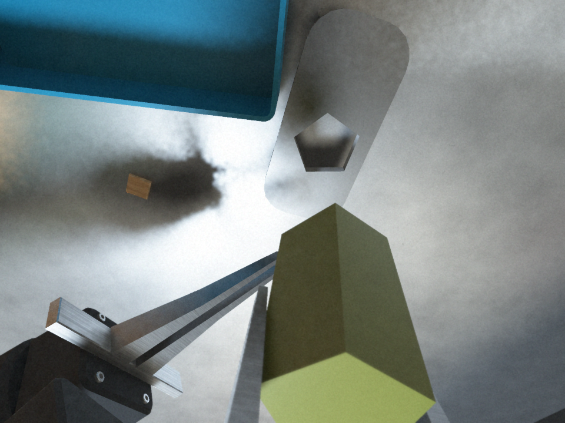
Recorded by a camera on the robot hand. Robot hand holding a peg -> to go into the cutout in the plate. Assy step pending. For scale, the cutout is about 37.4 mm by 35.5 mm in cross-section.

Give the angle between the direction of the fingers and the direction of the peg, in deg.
8.1°
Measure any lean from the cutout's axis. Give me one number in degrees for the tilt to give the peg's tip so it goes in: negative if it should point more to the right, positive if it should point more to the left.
+3.3°
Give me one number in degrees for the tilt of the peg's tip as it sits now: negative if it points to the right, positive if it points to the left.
-3.3°
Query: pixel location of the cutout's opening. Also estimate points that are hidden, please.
(326, 146)
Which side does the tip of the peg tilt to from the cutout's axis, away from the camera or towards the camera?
Away
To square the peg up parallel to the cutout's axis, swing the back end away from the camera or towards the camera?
Away
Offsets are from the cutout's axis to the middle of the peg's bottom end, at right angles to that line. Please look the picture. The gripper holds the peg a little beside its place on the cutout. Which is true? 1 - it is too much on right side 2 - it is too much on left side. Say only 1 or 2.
2
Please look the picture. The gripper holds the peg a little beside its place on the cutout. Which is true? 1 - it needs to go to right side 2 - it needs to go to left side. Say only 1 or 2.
1
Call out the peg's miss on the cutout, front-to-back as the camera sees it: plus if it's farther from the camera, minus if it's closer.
+4.5 mm
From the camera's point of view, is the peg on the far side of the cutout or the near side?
The far side
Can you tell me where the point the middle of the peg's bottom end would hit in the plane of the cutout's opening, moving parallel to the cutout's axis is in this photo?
(319, 155)
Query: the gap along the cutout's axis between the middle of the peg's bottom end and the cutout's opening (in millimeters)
87.1 mm
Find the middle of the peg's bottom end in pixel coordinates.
(332, 249)
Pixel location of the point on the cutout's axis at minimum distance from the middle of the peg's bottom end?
(344, 237)
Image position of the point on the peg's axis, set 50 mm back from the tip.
(338, 381)
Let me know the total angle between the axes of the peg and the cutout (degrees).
4.2°
